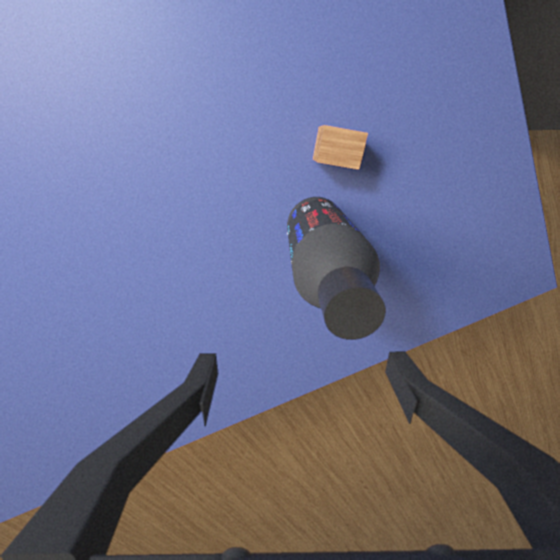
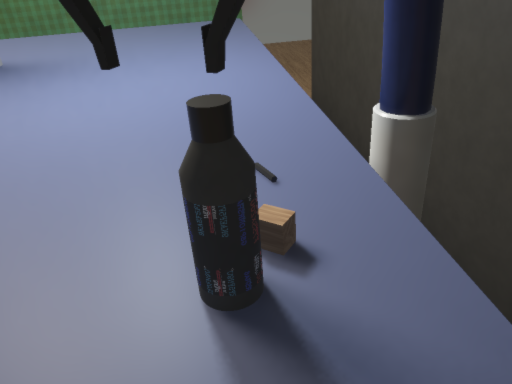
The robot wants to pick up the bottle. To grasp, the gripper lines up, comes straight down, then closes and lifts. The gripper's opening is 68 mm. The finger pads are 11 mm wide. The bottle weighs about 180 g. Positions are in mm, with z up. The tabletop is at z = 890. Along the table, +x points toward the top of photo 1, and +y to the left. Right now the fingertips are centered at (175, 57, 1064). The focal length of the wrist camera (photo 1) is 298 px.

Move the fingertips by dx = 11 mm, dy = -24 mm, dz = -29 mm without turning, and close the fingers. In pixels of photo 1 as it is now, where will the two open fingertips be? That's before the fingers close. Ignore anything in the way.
(277, 302) and (420, 301)

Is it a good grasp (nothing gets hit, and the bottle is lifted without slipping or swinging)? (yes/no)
yes

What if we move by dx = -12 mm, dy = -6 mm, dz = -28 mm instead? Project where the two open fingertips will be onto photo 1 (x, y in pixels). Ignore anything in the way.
(241, 343) and (375, 342)

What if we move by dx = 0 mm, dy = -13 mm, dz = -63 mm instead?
(257, 290) and (372, 289)

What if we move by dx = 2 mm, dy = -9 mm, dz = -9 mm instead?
(241, 346) and (401, 344)
